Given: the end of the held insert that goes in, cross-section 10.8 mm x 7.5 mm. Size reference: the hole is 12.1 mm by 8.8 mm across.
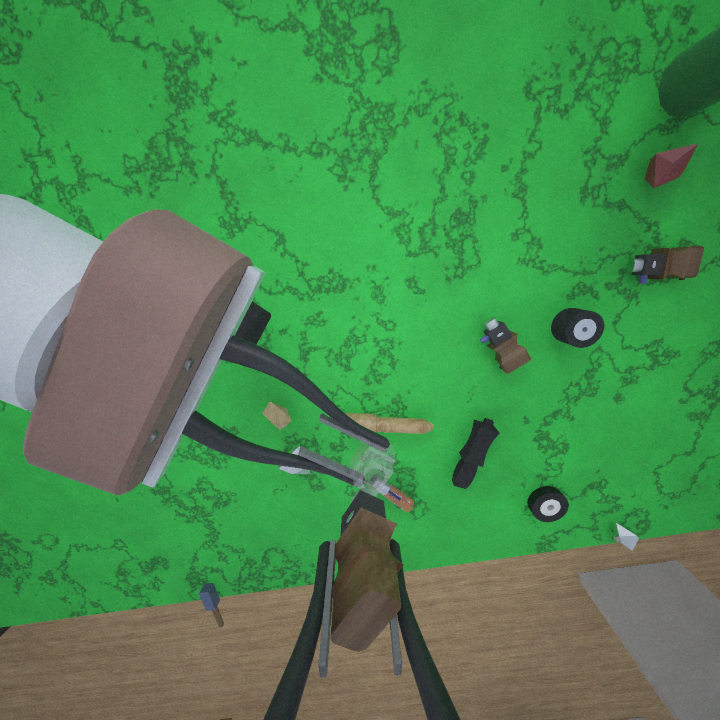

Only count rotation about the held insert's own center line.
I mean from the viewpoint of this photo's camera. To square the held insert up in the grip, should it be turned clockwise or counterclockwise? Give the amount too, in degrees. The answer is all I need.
31° counterclockwise

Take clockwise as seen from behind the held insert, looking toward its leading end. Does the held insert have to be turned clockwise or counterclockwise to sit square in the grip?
Counterclockwise

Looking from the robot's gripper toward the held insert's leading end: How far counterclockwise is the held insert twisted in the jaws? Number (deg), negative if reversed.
-31

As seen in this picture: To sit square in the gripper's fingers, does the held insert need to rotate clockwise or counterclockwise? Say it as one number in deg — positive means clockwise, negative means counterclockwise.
-31
